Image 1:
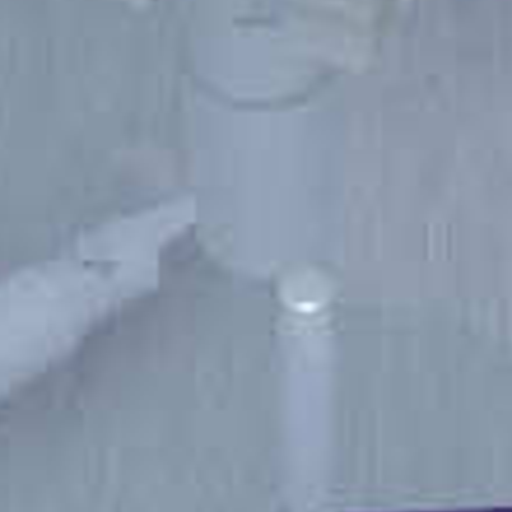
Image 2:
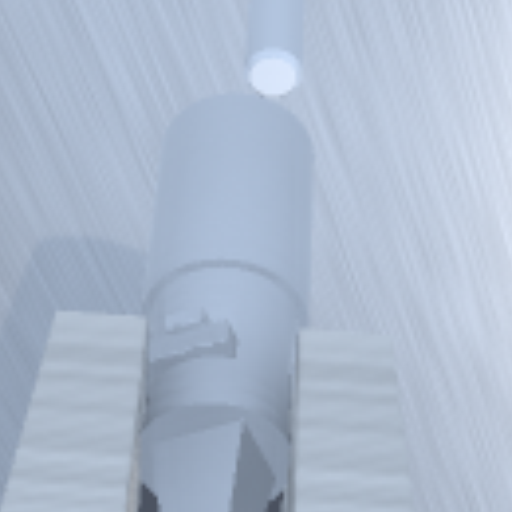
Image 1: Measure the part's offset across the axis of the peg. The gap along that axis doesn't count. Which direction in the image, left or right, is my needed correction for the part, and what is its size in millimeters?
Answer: Right, 3.2 mm
